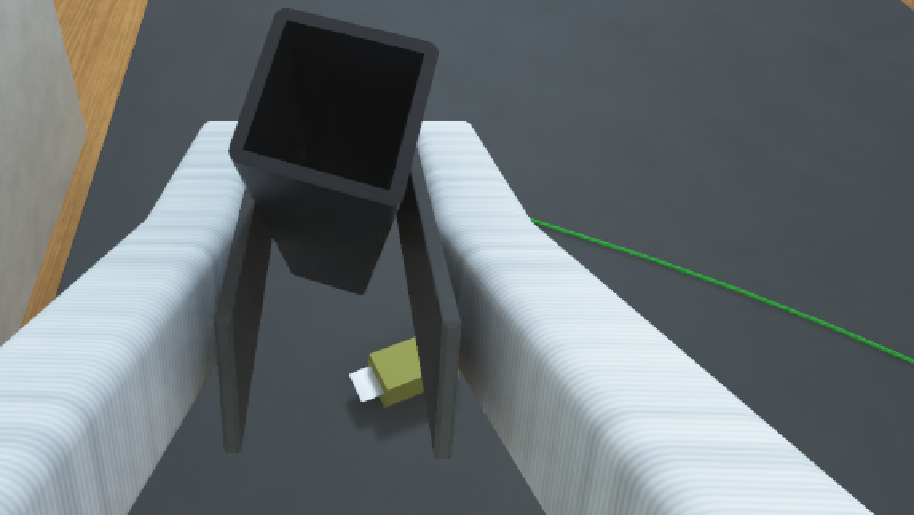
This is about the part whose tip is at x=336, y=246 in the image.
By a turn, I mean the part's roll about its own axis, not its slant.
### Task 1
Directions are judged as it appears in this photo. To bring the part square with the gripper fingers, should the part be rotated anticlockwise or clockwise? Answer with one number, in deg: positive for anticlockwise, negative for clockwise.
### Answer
16
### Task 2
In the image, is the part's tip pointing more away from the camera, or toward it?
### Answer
Away
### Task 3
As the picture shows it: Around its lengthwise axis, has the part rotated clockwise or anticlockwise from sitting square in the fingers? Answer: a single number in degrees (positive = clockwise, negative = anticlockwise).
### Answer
16
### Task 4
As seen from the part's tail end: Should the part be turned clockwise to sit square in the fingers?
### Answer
No
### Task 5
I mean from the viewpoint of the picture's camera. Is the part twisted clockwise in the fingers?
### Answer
Yes
